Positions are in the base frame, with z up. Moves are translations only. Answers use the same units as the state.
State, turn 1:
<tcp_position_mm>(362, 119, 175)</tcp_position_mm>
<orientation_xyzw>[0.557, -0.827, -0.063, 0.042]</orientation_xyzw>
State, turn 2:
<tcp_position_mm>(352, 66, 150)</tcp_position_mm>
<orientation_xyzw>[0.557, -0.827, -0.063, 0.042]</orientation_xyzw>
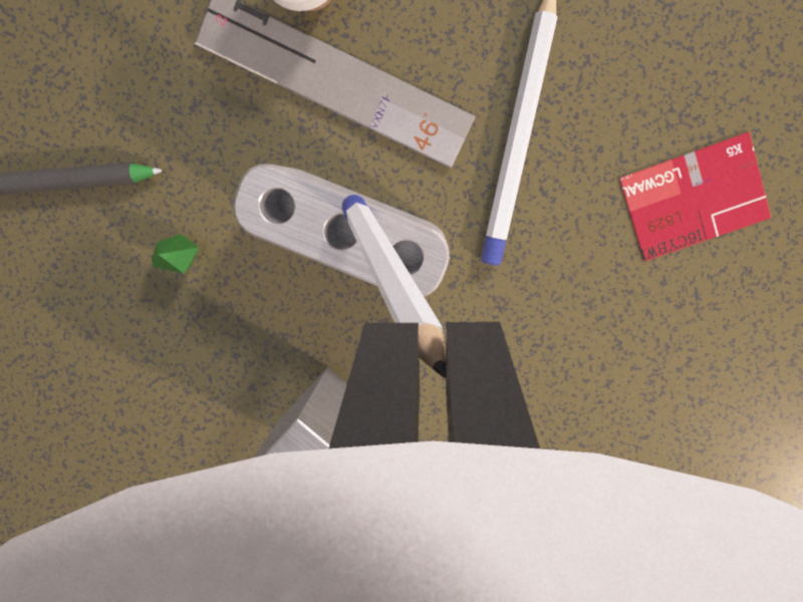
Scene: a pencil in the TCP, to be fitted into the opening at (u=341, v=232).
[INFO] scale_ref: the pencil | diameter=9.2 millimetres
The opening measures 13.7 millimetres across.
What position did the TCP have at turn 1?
(362, 119, 175)
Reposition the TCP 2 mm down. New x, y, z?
(352, 66, 148)
